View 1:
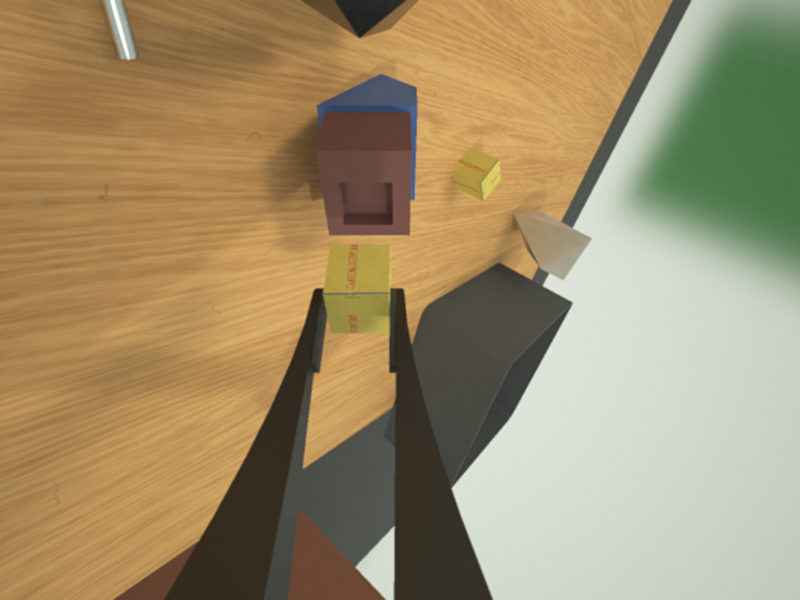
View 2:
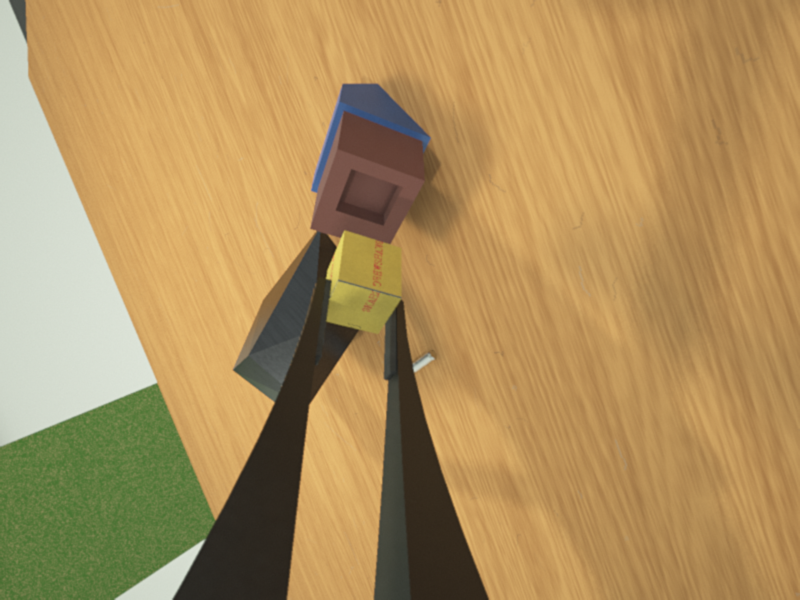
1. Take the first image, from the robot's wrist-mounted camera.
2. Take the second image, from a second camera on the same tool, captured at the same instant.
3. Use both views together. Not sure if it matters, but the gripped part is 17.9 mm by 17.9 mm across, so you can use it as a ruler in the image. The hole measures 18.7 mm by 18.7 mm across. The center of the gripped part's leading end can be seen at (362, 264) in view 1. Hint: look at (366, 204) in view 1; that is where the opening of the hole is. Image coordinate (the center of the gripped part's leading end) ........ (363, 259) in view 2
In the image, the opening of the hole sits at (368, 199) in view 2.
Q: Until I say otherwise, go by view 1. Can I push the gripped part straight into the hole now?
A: Yes. It's lined up and straight, so guide it straight in.
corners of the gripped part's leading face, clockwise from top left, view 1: (330, 243), (390, 243), (391, 284), (336, 284)
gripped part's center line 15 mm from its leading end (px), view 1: (359, 301)
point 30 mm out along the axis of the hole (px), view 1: (362, 264)
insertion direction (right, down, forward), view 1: [0.00, -0.76, 0.65]
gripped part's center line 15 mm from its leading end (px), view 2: (360, 295)
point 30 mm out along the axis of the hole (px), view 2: (363, 258)
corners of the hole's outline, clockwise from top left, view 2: (351, 168), (403, 187), (383, 225), (335, 210)
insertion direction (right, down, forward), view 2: [0.00, -0.76, 0.65]
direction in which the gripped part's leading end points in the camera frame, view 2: [0.01, -0.76, 0.65]
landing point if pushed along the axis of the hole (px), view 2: (368, 199)
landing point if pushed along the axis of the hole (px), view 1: (366, 204)
